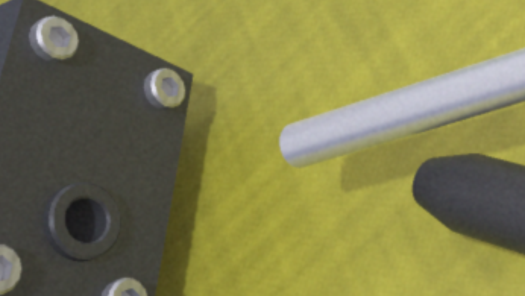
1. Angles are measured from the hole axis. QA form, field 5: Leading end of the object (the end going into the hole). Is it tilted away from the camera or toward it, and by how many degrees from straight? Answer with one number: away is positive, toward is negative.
3°

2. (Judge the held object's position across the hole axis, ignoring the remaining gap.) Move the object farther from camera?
No

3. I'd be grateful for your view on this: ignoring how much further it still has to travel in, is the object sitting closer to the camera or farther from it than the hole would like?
farther
